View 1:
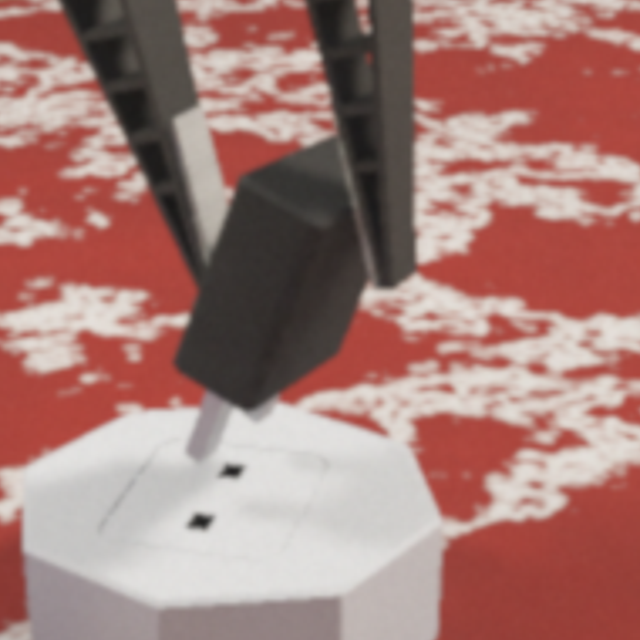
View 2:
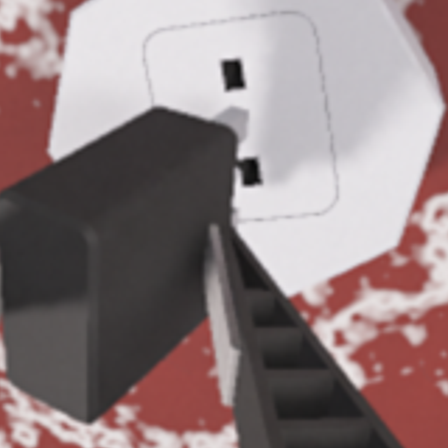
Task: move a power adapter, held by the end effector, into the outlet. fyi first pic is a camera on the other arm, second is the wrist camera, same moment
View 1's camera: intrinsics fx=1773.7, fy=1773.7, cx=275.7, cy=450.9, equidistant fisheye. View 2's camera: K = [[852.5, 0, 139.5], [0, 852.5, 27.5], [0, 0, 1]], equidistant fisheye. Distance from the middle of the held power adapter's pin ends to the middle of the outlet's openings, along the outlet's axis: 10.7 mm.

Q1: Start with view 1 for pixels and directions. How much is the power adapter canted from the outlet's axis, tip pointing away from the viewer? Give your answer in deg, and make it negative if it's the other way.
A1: 9
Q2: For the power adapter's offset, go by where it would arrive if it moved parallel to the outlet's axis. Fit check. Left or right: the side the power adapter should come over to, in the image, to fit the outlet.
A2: Left
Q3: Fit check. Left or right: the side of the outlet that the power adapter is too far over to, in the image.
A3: Right
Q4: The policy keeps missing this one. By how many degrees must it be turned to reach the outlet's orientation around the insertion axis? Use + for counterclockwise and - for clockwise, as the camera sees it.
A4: 15°
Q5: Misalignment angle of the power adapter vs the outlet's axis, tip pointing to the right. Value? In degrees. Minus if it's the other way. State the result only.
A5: -18
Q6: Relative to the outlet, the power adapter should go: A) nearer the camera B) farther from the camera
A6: A
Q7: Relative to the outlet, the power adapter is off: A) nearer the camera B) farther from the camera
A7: B
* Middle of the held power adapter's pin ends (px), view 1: (228, 434)
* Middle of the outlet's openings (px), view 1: (217, 495)
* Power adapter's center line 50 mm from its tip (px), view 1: (311, 219)
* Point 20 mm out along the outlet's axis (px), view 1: (215, 403)
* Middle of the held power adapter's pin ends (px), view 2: (235, 171)
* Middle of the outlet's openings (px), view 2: (241, 124)
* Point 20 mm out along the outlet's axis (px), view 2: (227, 162)
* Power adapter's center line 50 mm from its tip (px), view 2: (82, 288)
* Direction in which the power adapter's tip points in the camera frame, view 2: [0.56, -0.24, 0.79]
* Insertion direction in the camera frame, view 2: [0.24, -0.25, 0.94]
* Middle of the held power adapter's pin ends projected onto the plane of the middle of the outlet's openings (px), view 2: (242, 150)
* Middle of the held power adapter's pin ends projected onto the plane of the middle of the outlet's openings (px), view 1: (229, 482)
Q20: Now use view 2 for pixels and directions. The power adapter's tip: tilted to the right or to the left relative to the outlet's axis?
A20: Right
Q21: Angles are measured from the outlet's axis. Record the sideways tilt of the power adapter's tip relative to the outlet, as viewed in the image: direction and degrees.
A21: Right, 19°
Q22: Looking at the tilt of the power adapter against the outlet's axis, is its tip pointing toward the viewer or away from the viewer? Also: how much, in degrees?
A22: Toward, 7°
